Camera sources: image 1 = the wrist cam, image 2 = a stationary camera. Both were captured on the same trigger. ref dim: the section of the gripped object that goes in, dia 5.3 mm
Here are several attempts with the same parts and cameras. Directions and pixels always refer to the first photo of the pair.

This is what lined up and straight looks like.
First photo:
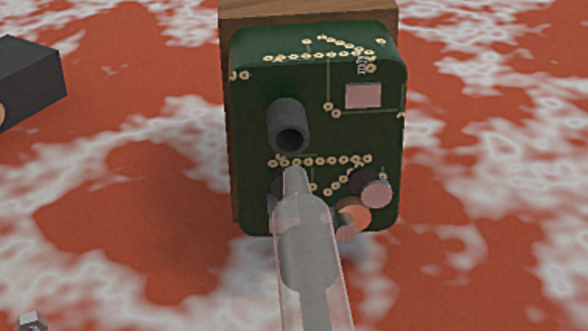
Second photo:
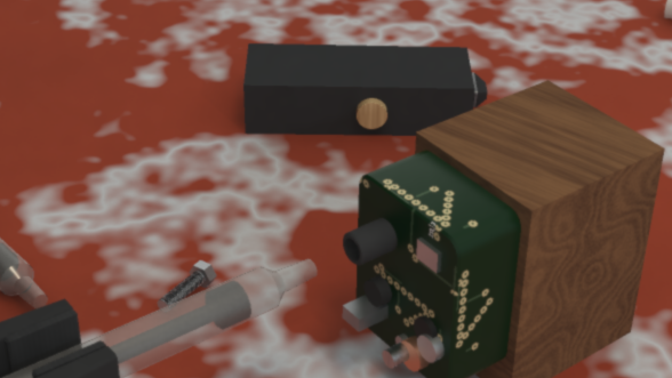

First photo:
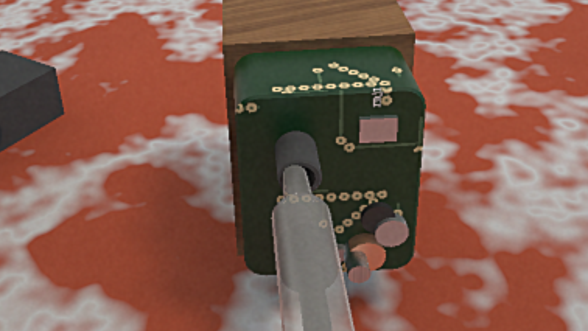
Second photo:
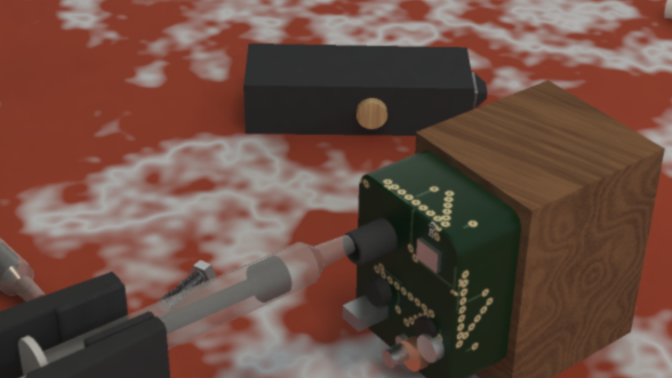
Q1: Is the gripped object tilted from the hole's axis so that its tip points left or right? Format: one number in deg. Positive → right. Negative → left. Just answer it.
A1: 0

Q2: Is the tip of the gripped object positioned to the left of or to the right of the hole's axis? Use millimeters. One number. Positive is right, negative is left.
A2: -0.9

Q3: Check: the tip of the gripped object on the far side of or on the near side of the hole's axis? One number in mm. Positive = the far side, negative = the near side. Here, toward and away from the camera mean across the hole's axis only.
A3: -1.3

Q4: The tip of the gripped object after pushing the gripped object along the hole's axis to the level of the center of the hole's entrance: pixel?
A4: [294, 174]

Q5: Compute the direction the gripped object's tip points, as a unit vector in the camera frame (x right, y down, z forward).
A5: [0.00, -0.46, 0.89]

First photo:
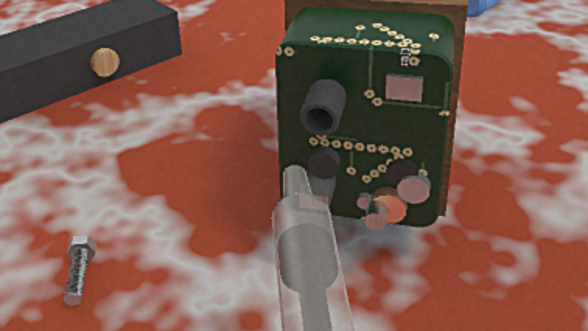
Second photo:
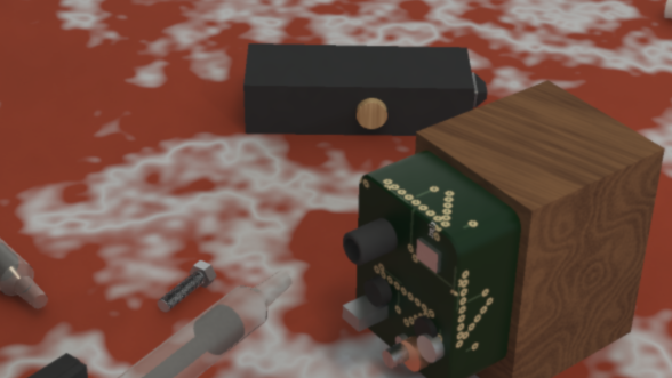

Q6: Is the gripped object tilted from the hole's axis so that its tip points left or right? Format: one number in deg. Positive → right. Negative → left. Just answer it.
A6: -16

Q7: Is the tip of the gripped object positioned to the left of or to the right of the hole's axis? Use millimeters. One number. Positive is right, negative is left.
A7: -0.9

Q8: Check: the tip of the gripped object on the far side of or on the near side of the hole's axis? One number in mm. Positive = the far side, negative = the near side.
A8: 1.1

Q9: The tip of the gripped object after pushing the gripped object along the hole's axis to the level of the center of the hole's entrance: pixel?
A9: [313, 122]

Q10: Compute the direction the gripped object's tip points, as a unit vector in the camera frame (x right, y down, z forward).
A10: [0.00, -0.46, 0.89]

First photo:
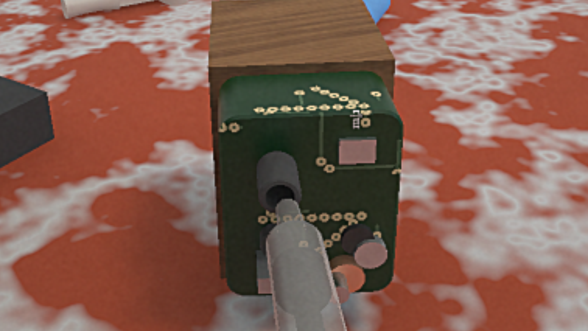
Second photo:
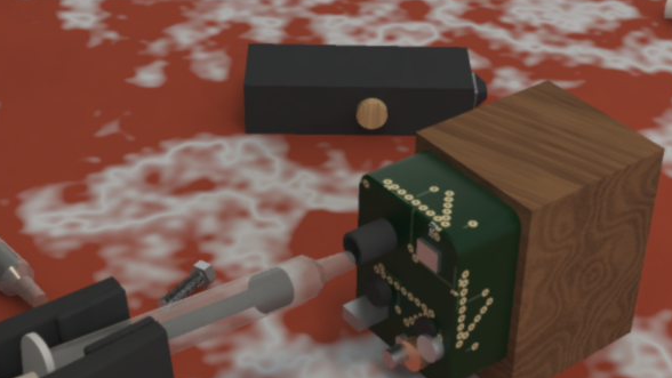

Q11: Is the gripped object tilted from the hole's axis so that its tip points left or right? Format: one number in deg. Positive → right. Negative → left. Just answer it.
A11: -2

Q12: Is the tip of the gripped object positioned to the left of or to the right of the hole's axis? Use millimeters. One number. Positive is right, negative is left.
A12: 1.1

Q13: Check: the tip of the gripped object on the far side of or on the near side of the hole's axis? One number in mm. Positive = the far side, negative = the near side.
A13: 1.6

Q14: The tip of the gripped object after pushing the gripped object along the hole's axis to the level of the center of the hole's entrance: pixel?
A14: [286, 203]

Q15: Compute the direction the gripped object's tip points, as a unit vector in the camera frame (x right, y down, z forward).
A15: [-0.02, -0.34, 0.94]
